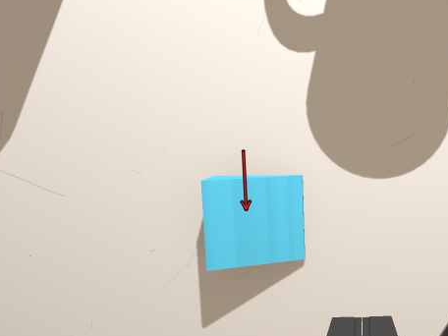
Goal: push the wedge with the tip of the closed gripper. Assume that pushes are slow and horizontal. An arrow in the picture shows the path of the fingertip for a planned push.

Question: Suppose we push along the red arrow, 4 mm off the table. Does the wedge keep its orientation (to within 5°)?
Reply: Yes
